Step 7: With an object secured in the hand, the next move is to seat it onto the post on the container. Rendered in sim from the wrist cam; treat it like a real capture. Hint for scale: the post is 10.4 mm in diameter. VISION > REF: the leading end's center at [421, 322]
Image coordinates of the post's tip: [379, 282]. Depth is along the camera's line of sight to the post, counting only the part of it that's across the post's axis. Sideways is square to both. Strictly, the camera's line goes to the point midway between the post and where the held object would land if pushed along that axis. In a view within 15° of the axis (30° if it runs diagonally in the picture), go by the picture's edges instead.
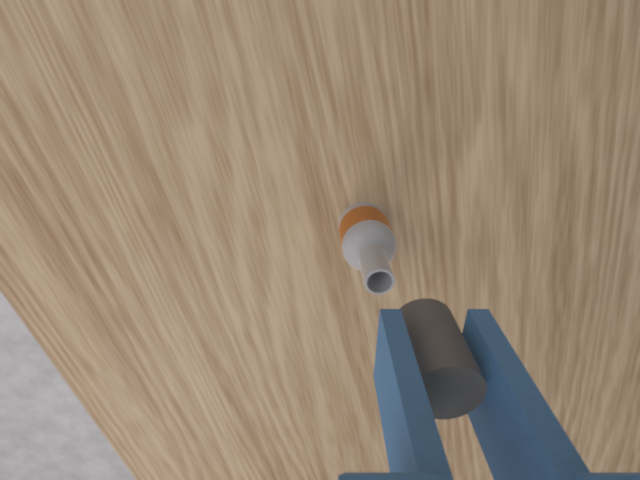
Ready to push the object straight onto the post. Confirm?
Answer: Not yet. Shift the object 7.4 mm to the left and 11.6 mm away from the viewer. Then slide it straight on.
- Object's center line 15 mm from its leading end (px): [439, 369]
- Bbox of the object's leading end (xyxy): [391, 297, 452, 345]
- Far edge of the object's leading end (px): [428, 343]
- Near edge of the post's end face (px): [375, 270]
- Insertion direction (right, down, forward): [-0.02, -0.47, 0.88]
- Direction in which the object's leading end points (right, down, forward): [-0.01, -0.47, 0.88]
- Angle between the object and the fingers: 0 deg
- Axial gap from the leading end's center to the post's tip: 37.6 mm
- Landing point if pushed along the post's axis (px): [391, 247]
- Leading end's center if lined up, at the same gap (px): [403, 364]
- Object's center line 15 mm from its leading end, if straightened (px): [440, 369]
